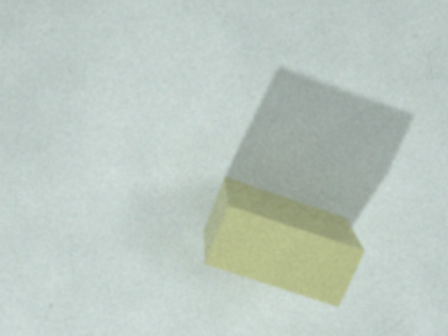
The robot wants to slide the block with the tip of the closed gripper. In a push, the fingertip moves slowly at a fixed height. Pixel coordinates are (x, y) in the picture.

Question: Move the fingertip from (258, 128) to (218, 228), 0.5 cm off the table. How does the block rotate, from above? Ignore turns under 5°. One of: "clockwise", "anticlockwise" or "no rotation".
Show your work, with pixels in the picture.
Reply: In the picture, it goes mostly down.
The center of mass is at (279, 239). Projected to the push's height, it's at (276, 228).
The push's line passes left of the center of mass.
Pushing down, left of the center of mass, turns it counterclockwise.
Answer: anticlockwise
